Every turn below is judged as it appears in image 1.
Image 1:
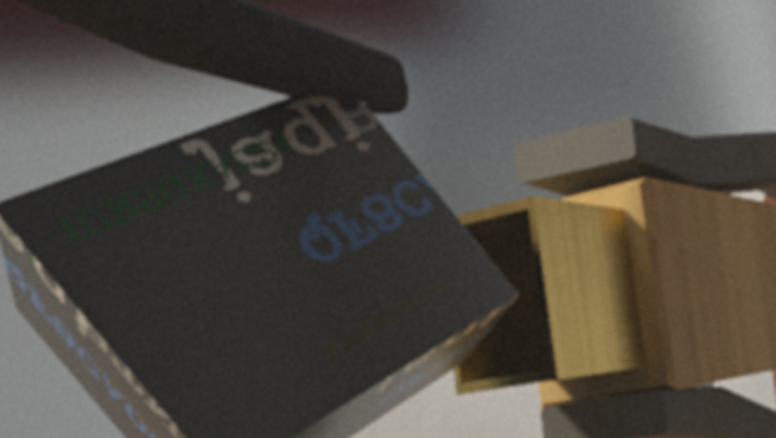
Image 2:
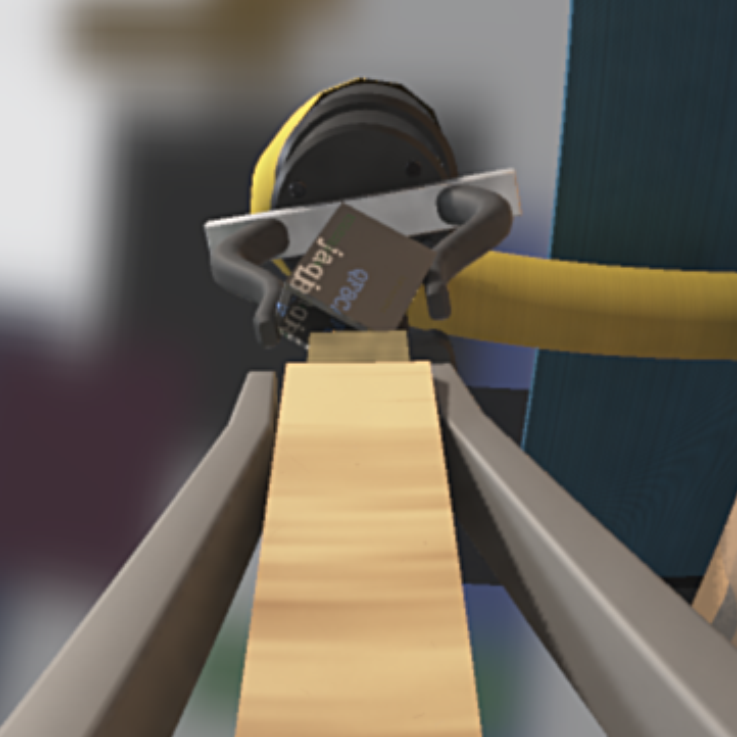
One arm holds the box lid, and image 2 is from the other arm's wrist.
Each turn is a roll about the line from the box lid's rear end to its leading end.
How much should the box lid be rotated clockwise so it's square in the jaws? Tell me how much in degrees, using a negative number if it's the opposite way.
+26
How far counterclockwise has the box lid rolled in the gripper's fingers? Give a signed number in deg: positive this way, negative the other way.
+26
